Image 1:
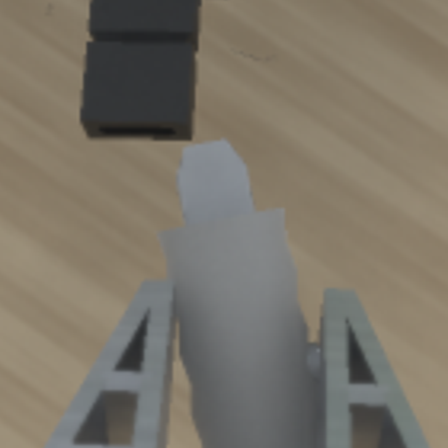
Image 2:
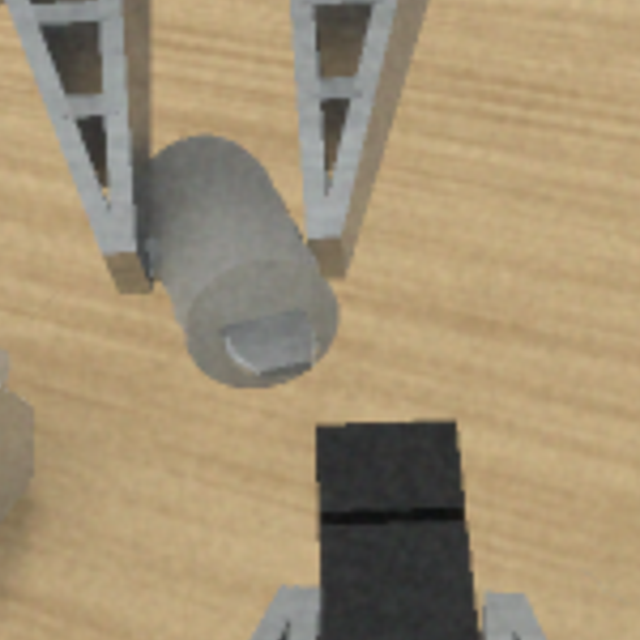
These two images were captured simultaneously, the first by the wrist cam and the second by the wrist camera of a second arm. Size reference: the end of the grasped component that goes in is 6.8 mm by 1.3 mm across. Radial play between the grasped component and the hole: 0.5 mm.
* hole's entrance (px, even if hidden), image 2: x=385, y=444

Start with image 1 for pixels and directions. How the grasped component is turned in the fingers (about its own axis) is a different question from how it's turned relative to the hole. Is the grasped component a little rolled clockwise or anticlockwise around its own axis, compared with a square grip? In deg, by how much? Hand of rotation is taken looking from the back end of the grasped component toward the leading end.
clockwise, 2°

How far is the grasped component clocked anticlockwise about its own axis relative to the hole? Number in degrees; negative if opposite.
-4
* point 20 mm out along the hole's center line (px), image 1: x=121, y=330

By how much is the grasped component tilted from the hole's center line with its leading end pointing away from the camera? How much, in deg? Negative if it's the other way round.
-15

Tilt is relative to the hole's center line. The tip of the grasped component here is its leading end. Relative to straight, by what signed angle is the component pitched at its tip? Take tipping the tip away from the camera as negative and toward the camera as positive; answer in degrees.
+15°
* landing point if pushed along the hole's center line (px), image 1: x=207, y=112

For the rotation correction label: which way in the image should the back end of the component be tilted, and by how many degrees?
Left, 15°

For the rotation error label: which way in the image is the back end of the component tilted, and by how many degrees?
Right, 15°
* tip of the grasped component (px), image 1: x=205, y=143

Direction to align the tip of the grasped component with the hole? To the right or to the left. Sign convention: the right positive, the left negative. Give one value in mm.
-7

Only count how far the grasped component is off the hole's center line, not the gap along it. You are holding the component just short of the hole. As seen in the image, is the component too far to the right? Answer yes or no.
Yes
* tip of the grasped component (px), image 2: x=284, y=370
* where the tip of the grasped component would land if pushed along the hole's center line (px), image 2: x=285, y=401
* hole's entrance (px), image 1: x=136, y=130
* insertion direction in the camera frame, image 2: [0.07, 0.77, -0.64]
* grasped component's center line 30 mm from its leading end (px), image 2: x=207, y=205
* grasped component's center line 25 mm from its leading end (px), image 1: x=256, y=408

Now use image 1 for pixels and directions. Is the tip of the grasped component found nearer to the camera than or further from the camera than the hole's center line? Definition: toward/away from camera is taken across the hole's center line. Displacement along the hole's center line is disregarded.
nearer

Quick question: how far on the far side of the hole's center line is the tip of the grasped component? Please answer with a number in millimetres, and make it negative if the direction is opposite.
-6

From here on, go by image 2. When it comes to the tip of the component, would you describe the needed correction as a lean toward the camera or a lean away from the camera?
Away
